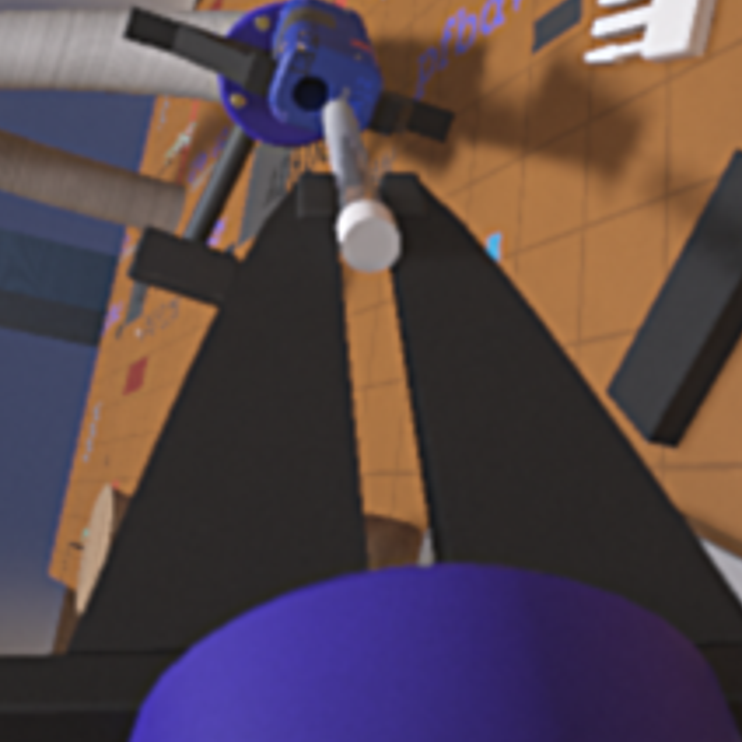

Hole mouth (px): (312, 95)
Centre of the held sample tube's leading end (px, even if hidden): (338, 114)
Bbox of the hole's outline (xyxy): [292, 76, 331, 113]
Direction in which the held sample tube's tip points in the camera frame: [-0.04, -0.29, 0.96]

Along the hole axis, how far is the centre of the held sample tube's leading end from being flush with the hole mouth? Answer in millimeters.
Can't tell exactly from this far: roughly 0 to 27 mm. A closer look would settle it.
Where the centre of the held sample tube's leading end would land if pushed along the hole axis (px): (336, 102)

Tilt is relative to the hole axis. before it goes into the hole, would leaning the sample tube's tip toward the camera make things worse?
no

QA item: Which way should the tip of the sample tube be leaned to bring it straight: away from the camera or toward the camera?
The tip should be leaned 5.9° toward the camera.

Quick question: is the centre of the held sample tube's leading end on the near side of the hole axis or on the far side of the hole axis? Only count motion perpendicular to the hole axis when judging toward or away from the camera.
Far side

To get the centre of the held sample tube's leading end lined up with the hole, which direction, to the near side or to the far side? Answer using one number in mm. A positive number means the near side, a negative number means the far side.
3.0

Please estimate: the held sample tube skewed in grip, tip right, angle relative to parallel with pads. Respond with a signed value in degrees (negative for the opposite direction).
-0.2

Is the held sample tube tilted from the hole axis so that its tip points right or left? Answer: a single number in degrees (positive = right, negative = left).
-1.0

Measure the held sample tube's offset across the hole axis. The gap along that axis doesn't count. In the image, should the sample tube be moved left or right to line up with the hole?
Left
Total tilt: 6.0°
